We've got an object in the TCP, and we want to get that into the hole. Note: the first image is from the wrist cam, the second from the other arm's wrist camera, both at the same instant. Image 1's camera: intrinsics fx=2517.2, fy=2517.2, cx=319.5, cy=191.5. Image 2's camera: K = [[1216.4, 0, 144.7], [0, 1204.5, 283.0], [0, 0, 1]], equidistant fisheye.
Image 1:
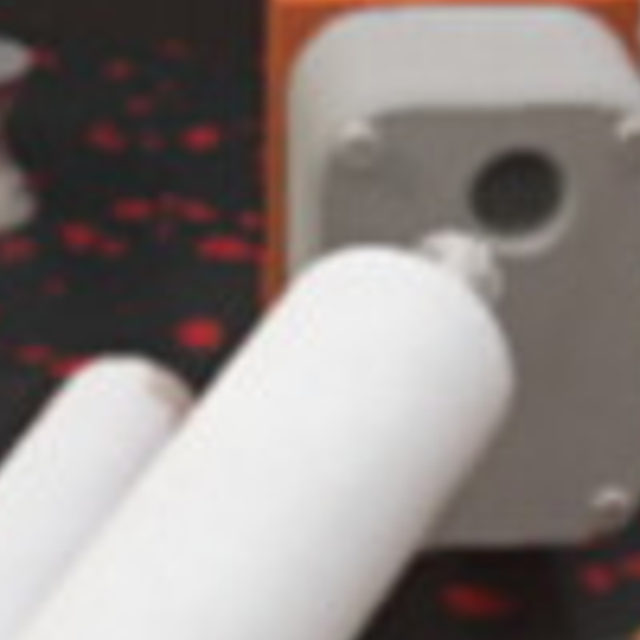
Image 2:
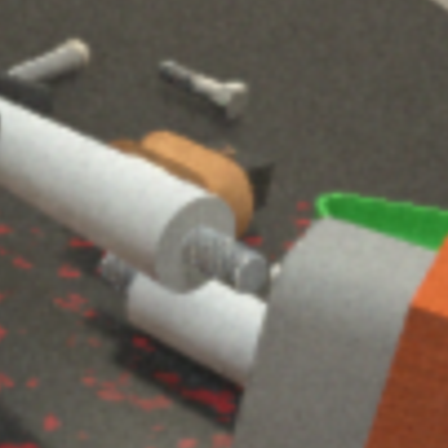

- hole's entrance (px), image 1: (519, 200)
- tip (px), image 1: (456, 274)
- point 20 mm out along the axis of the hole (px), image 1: (552, 281)
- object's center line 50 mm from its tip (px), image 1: (265, 534)
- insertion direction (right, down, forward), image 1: [-0.09, -0.40, 0.91]
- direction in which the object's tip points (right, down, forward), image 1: [0.38, -0.43, 0.82]
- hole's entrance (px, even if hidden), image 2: (287, 287)
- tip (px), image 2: (252, 275)
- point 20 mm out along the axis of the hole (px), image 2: (199, 257)
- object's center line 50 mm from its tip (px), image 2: (110, 199)
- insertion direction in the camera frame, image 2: [0.90, 0.32, -0.29]
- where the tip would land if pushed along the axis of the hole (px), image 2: (294, 290)
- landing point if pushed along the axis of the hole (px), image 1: (443, 235)
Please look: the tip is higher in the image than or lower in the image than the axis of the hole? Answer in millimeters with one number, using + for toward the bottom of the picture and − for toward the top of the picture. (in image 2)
+0.1
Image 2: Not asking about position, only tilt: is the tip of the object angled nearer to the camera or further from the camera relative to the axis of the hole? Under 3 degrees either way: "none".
nearer
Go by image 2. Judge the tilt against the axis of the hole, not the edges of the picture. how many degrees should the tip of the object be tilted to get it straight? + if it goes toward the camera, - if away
-27°
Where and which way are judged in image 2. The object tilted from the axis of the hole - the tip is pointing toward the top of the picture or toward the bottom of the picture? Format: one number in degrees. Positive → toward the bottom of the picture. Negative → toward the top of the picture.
+8
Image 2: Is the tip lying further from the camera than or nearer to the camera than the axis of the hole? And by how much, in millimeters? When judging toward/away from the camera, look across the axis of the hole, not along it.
further, 9.0 mm
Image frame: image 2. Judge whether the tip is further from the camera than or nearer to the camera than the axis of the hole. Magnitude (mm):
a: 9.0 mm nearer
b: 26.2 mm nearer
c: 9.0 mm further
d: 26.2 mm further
c
